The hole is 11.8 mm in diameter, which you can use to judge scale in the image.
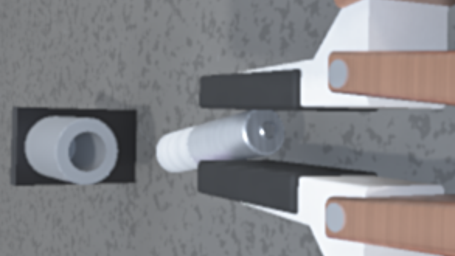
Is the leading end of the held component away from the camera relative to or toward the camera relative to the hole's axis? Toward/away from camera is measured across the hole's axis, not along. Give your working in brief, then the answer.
Tip at [173, 152], hole at [87, 151]
Gap along the axis ≈ 27.2 mm
Pushed straight in, it lands at [131, 147]
Its miss has a component of 42.6 px away from the camera
Scale that way ≈ 3.12 px/mm
Offset = 42.6 / 3.12 = 13.7 mm
So: away

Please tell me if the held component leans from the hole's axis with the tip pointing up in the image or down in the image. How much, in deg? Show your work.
Tip at [173, 152]
30 mm back along its center line: [231, 139]
If it were straight, that would be at [235, 160]
The difference has a component of 20.8 px up in the image
At about 4.35 px/mm, that's 20.8 / 4.35 = 4.8 mm
Its back end leans asin(4.8 / 30) = 9° that way, so its tip points down in the image
So: down, 9°

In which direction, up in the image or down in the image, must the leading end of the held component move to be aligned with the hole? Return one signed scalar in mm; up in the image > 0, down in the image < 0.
-3.0

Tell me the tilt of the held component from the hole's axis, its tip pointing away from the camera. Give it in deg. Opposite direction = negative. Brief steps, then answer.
Tip at [173, 152]
30 mm back along its center line: [231, 139]
If it were straight, that would be at [235, 160]
The difference has a component of 5.5 px toward the camera
At about 3.67 px/mm, that's 5.5 / 3.67 = 1.5 mm
Its back end leans asin(1.5 / 30) = 3° that way, so its tip points away from the camera
So: +3
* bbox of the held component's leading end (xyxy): [156, 134, 190, 171]
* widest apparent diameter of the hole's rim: 41 px
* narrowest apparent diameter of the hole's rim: 38 px
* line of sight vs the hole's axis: 22°
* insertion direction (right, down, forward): [-0.46, 0.00, 0.89]
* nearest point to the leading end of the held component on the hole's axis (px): [126, 157]
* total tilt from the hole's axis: 10°
